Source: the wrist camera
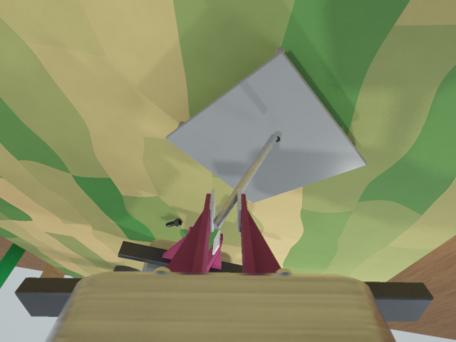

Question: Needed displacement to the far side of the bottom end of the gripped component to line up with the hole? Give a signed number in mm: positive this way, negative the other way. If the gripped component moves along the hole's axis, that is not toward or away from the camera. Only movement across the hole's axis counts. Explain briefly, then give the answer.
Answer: Tip at (274, 137), hole at (275, 139)
Gap along the axis ≈ 7.2 mm
Pushed straight in, it lands at (274, 128)
Its miss has a component of 10.3 px to the near side
Scale that way ≈ 1.19 px/mm
Offset = 10.3 / 1.19 = 8.7 mm
Final answer: 8.7
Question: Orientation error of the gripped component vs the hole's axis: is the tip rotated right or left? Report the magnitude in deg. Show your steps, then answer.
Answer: Tip at (274, 137)
50 mm back along its center line: (232, 199)
If it were straight, that would be at (268, 210)
The difference has a component of 36.5 px left
At about 2.09 px/mm, that's 36.5 / 2.09 = 17.5 mm
Its back end leans asin(17.5 / 50) = 20° that way, so its tip points right
Final answer: 20° right
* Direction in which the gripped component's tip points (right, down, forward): [0.50, -0.68, 0.54]
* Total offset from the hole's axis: 8.7 mm
